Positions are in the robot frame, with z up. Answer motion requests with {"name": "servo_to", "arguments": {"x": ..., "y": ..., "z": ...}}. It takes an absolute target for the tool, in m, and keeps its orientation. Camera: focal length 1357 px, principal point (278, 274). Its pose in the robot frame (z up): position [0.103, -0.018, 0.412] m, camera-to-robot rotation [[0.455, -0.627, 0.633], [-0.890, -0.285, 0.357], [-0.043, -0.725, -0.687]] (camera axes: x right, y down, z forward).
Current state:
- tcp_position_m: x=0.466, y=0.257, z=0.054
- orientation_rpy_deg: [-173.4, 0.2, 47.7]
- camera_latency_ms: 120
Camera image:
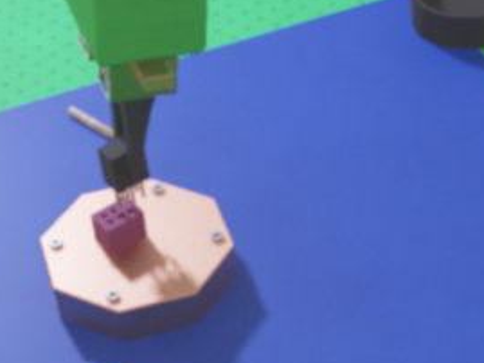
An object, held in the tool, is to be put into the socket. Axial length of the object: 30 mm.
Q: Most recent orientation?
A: [-173.4, 0.2, 47.7]

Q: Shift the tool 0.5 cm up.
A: {"name": "servo_to", "arguments": {"x": 0.466, "y": 0.257, "z": 0.059}}

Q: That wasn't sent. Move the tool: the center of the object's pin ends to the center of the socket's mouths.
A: {"name": "servo_to", "arguments": {"x": 0.459, "y": 0.260, "z": 0.051}}
